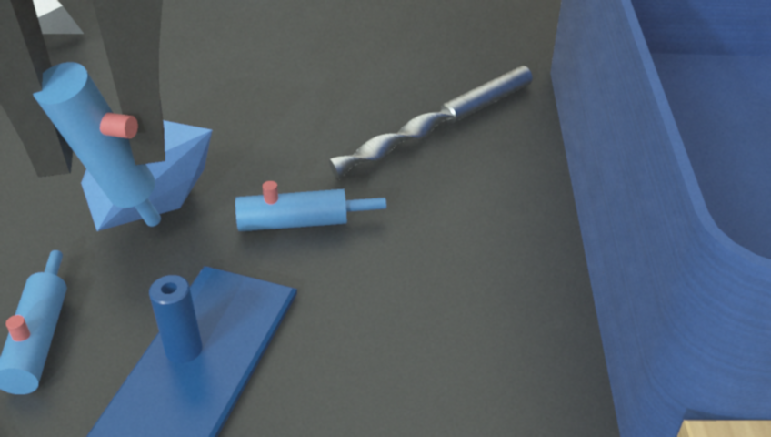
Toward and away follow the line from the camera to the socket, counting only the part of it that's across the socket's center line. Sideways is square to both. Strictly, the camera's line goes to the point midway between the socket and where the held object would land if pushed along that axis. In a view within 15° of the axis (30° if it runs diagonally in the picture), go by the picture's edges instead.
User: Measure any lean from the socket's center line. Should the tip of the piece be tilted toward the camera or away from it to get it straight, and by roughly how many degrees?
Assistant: Toward the camera, 10°

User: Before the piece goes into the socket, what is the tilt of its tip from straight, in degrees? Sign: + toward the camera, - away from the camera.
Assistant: -10°

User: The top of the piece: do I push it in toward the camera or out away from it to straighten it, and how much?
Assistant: Out away from the camera, 10 degrees

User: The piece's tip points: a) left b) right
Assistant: b

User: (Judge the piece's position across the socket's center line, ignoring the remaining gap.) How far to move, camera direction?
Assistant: 2.7 mm toward the camera.

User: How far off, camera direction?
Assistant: 2.7 mm too far from the camera.
